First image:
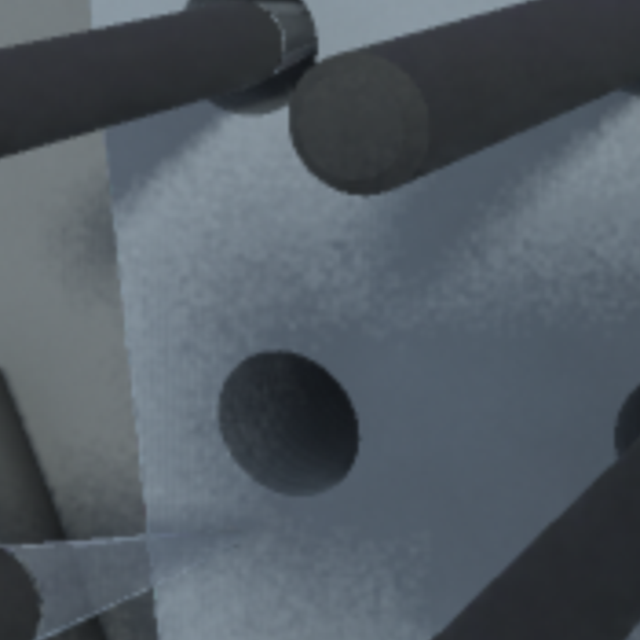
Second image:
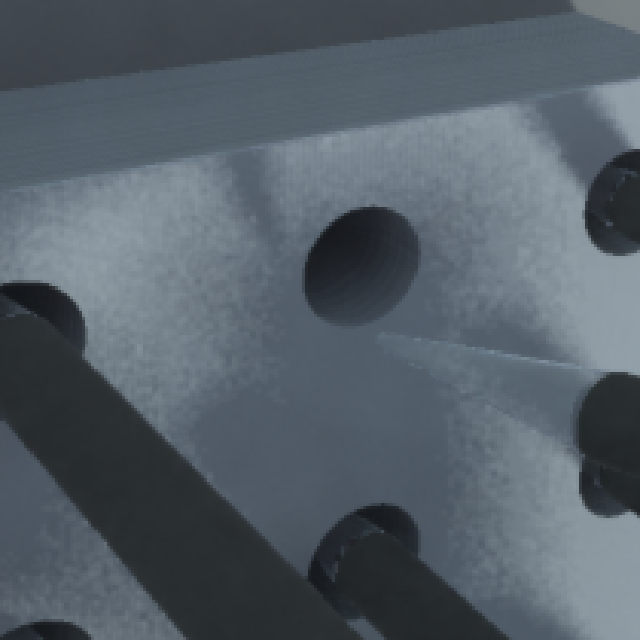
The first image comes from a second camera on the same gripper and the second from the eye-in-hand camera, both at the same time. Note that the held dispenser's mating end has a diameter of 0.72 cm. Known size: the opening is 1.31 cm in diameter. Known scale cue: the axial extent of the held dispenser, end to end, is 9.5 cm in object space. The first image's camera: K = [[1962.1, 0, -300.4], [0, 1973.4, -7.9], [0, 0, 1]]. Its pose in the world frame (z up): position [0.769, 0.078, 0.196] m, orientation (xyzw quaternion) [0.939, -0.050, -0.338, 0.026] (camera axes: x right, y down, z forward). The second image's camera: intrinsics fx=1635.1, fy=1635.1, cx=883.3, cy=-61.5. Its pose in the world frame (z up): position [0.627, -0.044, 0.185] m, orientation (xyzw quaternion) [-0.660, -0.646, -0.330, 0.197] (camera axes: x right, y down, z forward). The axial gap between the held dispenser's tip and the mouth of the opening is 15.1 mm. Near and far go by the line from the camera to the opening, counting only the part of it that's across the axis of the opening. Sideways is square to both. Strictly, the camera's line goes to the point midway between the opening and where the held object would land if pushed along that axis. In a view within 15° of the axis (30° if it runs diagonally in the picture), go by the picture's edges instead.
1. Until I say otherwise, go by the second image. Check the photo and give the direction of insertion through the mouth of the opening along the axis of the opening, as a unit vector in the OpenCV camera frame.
[-0.69, -0.17, 0.70]
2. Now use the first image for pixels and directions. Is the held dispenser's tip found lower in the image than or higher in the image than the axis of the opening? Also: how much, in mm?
5.3 mm lower
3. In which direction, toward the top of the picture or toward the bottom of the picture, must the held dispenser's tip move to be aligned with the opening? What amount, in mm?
5.3 mm up
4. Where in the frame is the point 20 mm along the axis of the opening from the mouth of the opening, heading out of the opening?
[187, 485]
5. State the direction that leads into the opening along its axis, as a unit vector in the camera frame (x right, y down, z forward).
[0.63, -0.08, 0.77]
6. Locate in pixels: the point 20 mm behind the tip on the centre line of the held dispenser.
[94, 574]
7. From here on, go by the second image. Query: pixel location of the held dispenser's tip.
[381, 340]
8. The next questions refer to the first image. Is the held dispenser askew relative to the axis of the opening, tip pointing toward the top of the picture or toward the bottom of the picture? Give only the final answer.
down
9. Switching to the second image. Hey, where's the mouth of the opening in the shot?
[362, 266]
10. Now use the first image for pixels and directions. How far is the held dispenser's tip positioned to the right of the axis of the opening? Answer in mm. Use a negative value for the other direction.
2.0
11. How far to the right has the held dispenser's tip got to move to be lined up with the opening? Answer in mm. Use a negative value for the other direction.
-2.0
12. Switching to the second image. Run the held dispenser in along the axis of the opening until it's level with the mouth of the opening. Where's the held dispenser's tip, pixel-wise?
[312, 290]
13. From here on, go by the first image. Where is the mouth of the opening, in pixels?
[287, 423]
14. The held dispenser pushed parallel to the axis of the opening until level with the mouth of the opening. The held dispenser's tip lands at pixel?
[306, 486]
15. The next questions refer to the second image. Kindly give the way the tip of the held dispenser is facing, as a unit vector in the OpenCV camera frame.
[-0.79, -0.05, 0.62]
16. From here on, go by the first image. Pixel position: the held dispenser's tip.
[234, 537]
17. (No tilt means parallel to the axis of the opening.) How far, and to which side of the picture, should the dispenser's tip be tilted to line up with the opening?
7° to the left
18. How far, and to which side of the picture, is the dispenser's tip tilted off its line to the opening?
7° to the right
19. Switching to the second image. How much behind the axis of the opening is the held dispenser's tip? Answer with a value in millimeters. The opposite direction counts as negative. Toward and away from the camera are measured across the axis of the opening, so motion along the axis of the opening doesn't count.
-3.2
